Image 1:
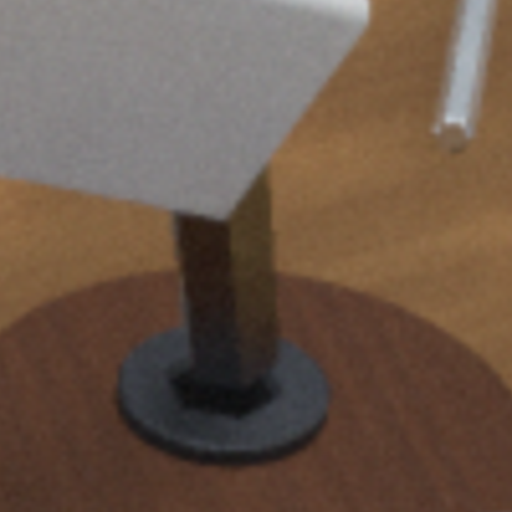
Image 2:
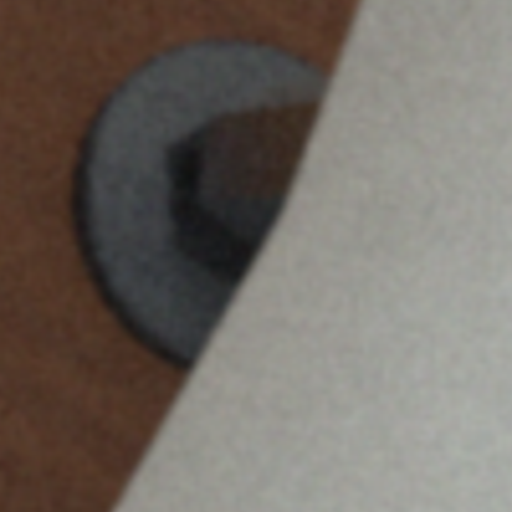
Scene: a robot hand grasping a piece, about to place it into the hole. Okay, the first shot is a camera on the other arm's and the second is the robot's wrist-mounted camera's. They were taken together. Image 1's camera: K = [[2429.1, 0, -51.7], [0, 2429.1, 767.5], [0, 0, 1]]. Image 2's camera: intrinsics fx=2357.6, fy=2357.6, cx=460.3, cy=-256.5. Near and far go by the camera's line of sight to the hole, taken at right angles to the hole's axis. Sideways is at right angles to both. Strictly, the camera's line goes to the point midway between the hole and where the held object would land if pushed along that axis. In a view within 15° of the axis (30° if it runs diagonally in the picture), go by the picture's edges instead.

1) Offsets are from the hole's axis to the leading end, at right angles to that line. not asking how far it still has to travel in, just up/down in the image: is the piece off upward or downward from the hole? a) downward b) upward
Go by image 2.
b

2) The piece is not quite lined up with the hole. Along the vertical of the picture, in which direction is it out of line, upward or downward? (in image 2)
Upward

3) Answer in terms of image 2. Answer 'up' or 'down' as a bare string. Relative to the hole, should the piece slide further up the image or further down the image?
down

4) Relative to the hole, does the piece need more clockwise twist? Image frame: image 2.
No.

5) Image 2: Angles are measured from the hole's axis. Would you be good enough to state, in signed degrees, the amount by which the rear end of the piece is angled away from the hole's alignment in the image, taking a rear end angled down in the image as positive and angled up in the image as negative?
+15°
